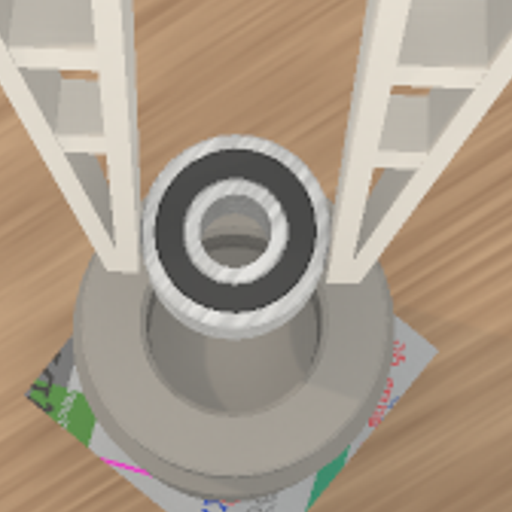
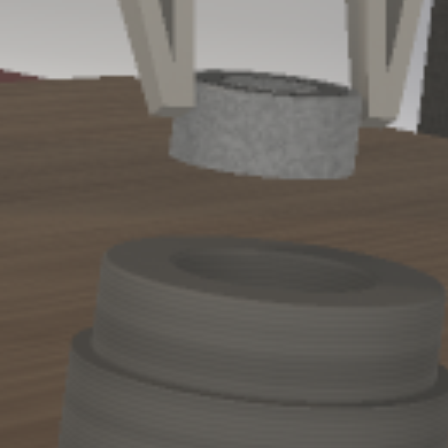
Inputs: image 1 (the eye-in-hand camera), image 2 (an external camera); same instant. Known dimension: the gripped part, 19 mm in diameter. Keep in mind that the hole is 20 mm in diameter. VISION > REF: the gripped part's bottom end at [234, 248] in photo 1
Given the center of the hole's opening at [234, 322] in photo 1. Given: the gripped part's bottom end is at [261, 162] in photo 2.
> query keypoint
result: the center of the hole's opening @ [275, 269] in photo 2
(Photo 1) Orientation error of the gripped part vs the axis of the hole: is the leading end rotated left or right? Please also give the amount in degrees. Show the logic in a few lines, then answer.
Leading end at [234, 248]
10 mm back along its center line: [235, 226]
If it were straight, that would be at [235, 226]
The difference has a component of 0.0 px left
At about 10.26 px/mm, that's 0.0 / 10.26 = 0.0 mm
Its rear end leans asin(0.0 / 10) = 0° that way
So: 0°
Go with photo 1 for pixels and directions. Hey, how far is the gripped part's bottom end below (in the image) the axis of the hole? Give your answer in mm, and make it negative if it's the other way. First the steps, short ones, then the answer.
Leading end at [234, 248], hole at [234, 322]
Gap along the axis ≈ 9.7 mm
Pushed straight in, it lands at [233, 267]
Its miss has a component of 54.9 px toward the top of the picture
Scale that way ≈ 8.97 px/mm
Offset = 54.9 / 8.97 = 6.1 mm
So: -6.1
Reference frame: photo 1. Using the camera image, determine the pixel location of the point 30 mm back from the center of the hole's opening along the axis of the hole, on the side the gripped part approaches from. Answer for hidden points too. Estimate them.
[238, 268]
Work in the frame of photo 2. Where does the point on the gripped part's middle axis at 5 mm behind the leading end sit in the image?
[267, 113]
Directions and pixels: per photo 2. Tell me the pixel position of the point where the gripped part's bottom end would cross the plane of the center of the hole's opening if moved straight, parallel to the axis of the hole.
[250, 256]
